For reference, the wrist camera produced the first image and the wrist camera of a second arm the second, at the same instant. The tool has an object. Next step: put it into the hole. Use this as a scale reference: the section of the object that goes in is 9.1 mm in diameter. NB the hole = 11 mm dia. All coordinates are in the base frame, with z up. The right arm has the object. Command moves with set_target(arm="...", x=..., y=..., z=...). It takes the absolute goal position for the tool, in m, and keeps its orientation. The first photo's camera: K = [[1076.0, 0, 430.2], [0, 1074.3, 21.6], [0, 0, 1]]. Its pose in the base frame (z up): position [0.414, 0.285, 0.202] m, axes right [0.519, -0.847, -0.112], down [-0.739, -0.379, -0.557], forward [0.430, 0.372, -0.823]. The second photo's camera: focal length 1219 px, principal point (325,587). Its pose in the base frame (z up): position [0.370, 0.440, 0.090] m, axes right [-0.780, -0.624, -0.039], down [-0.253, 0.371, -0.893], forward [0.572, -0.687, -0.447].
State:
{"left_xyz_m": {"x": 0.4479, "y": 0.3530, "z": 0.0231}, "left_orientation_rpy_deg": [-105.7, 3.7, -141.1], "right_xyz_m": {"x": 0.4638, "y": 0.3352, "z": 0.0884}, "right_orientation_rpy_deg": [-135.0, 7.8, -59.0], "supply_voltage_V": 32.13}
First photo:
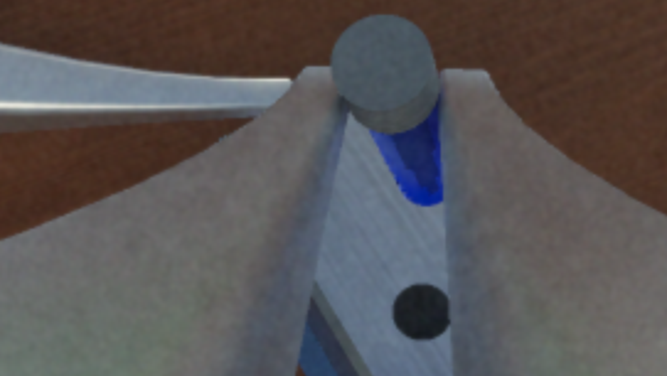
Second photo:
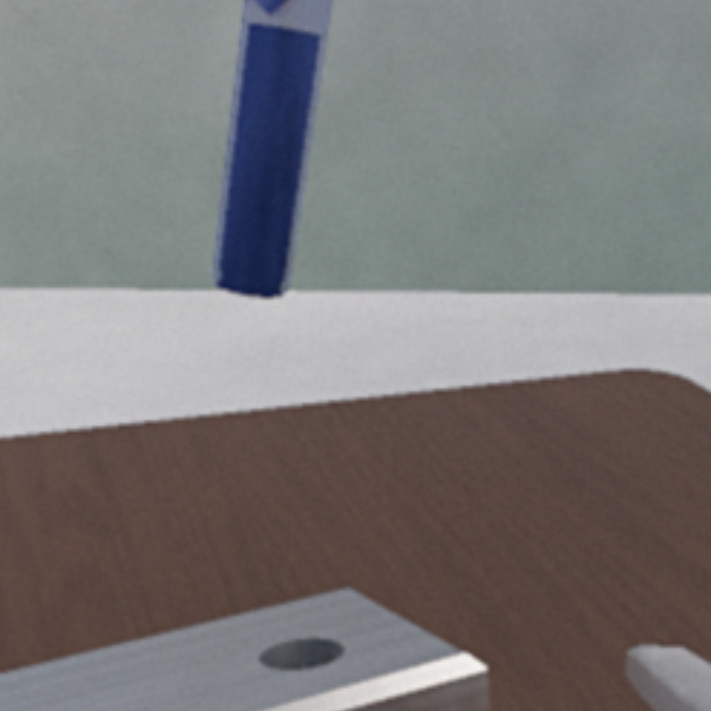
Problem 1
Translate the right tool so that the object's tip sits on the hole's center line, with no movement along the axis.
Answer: set_target(arm="right", x=0.4631, y=0.3347, z=0.0885)
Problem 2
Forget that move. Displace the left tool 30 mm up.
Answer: set_target(arm="left", x=0.4479, y=0.3530, z=0.0531)
